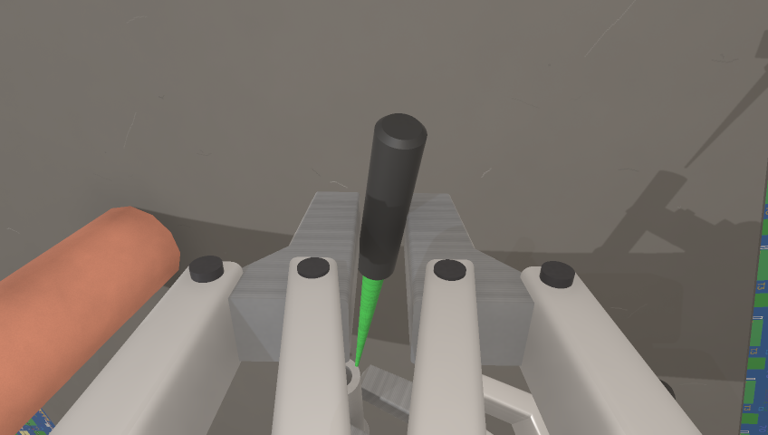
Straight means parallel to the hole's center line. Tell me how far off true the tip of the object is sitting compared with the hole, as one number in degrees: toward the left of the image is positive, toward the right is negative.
6°
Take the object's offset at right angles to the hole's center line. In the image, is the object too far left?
No
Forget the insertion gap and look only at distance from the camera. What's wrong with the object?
Too far from the camera.
